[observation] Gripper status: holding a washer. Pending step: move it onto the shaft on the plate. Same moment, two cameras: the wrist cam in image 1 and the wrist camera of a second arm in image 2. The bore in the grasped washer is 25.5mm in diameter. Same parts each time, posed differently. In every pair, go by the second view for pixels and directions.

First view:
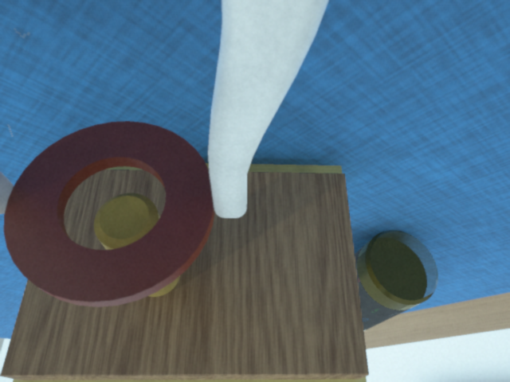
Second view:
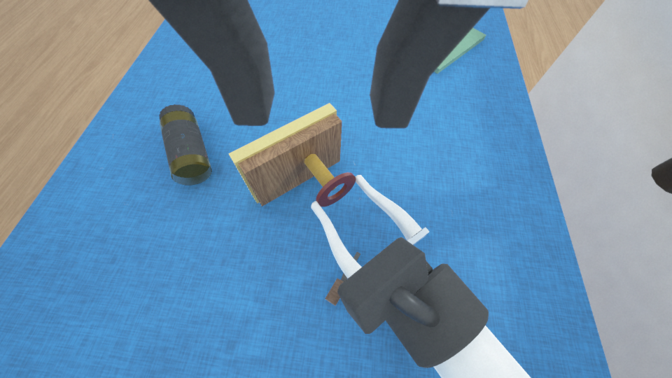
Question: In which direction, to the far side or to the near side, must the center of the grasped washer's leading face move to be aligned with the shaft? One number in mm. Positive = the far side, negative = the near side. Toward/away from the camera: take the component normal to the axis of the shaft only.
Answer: -2

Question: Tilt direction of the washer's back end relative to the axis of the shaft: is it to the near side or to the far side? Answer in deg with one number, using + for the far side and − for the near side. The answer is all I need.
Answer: 0

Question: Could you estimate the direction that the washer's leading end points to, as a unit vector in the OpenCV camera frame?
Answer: [-0.58, -0.73, 0.38]

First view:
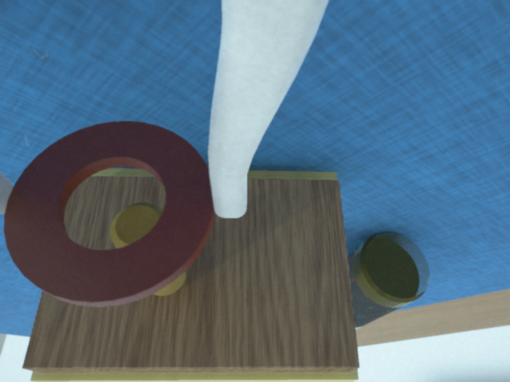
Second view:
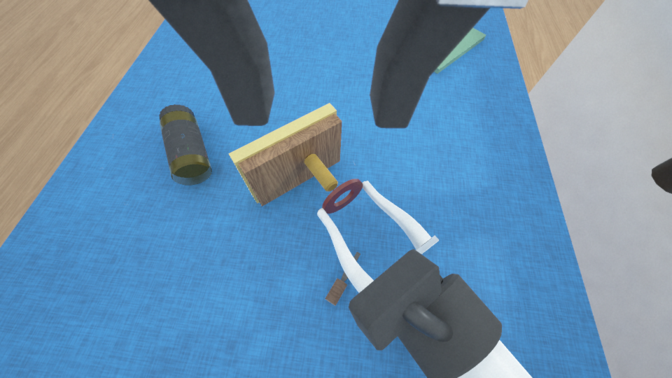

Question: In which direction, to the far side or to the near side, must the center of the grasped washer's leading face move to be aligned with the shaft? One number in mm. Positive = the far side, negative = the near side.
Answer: 1

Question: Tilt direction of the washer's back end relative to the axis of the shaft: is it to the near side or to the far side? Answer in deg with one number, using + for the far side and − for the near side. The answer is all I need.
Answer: 0

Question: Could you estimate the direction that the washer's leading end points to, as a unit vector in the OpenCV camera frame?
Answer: [-0.58, -0.73, 0.38]

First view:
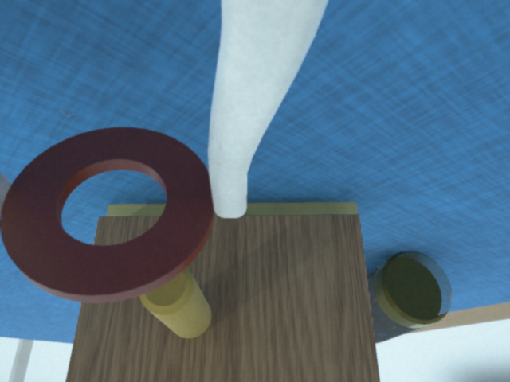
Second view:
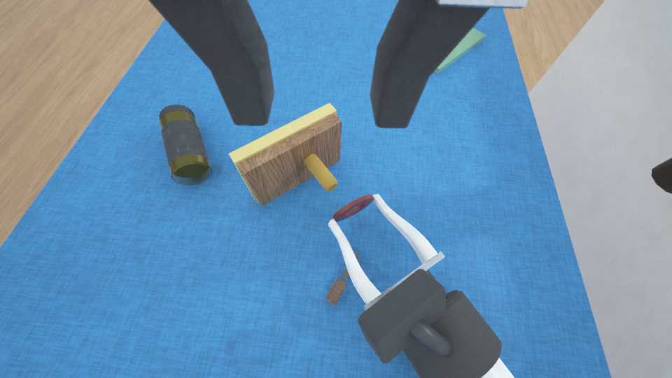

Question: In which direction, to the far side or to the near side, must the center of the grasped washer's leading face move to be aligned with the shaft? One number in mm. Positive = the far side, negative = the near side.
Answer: -14

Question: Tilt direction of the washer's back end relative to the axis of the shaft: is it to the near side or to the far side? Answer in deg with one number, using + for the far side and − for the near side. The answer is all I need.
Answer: 6

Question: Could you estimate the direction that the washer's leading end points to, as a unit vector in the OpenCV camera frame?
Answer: [-0.48, -0.83, 0.27]

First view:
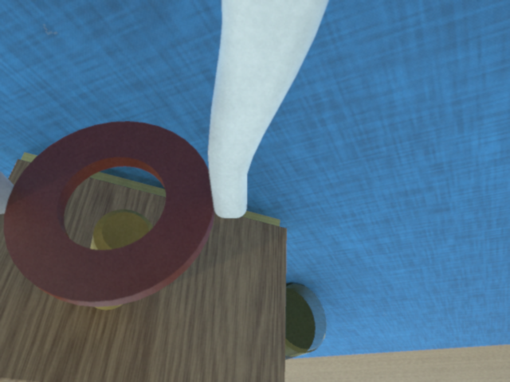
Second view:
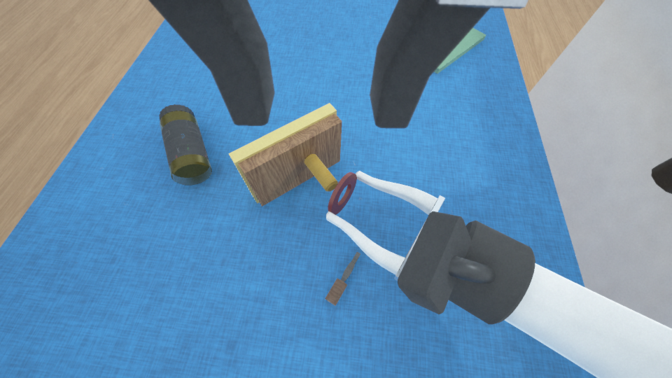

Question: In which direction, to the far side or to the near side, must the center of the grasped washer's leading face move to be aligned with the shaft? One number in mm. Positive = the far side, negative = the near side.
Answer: -2

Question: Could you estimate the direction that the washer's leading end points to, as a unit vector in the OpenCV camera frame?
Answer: [-0.83, -0.45, 0.33]

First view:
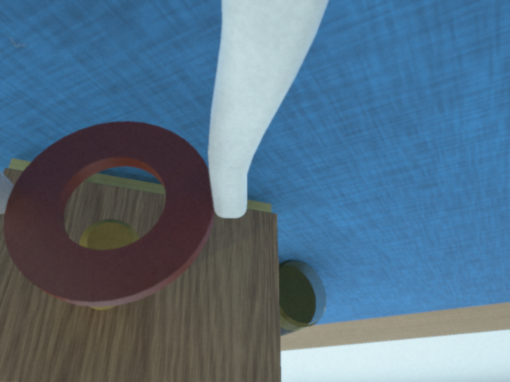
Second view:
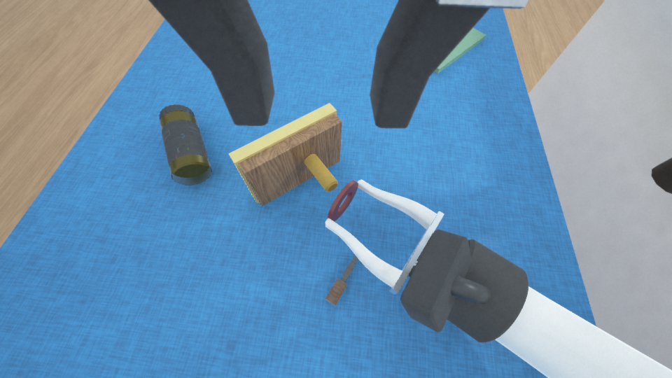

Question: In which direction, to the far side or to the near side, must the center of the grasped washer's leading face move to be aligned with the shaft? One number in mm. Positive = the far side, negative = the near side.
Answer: -2

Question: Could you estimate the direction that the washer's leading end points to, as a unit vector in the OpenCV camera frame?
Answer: [-0.81, -0.52, 0.28]
